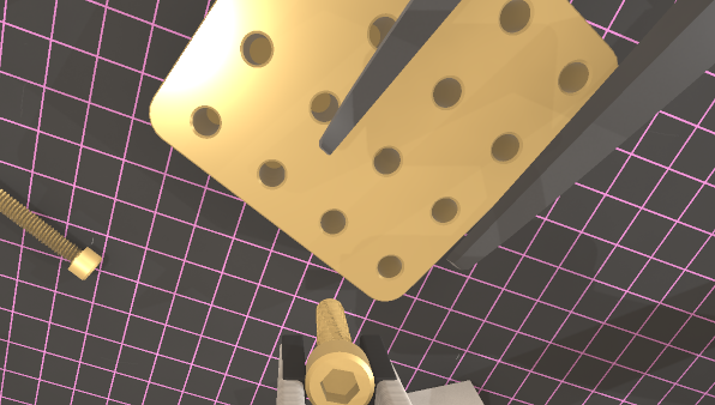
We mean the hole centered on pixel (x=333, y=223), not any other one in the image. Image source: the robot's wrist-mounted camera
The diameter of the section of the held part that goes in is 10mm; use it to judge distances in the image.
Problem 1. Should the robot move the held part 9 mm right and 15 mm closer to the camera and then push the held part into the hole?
No. Swing the held part's tail end 14° farther from the camera, pivoting on its tip. Then make that move, and guide it straight in.
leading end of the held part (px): (329, 311)
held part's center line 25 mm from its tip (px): (332, 332)
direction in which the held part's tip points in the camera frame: [0.08, -0.17, 0.98]
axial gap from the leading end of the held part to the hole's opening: 49 mm
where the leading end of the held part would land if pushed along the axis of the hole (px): (320, 259)
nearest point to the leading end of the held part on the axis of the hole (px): (346, 267)
